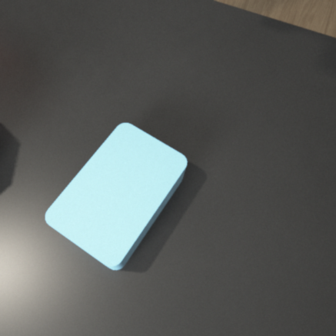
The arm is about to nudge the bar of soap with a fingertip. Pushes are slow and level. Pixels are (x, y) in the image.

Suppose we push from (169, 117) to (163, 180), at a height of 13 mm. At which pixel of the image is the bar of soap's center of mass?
(120, 194)

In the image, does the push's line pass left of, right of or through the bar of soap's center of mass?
Right of it

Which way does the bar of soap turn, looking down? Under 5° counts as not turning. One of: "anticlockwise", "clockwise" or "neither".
clockwise
